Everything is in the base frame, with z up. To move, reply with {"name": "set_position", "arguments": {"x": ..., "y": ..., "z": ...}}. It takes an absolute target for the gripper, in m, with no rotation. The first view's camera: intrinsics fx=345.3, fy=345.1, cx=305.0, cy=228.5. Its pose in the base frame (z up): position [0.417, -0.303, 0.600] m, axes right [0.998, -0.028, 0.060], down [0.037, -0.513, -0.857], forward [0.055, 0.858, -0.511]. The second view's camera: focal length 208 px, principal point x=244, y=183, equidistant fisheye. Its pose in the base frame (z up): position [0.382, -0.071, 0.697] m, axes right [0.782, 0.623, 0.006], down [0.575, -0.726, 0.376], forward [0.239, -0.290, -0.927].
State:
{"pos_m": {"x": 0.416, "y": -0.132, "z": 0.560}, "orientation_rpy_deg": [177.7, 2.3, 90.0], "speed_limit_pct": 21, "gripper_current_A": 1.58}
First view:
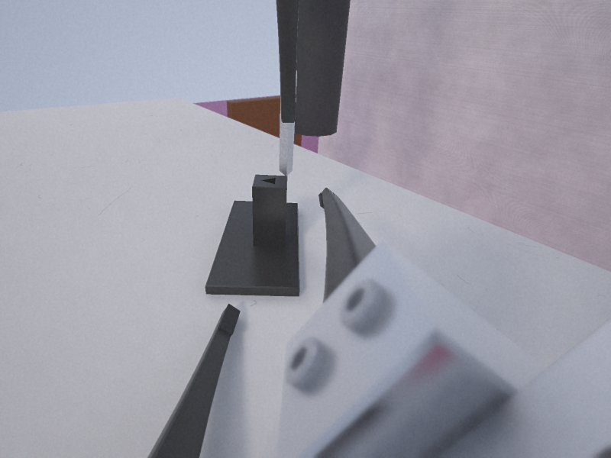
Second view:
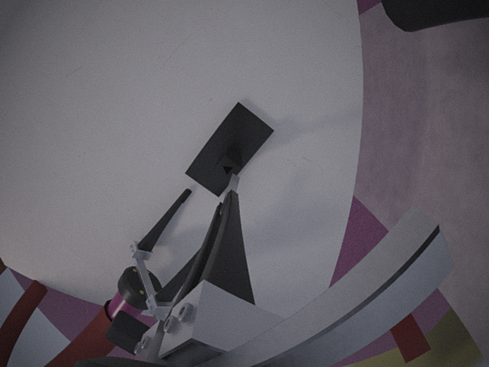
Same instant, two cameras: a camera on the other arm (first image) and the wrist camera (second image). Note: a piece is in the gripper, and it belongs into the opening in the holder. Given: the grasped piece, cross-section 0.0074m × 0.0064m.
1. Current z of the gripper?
0.560 m
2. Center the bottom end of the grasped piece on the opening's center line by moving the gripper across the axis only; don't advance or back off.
{"name": "set_position", "arguments": {"x": 0.408, "y": -0.132, "z": 0.560}}
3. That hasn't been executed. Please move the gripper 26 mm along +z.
{"name": "set_position", "arguments": {"x": 0.416, "y": -0.132, "z": 0.586}}
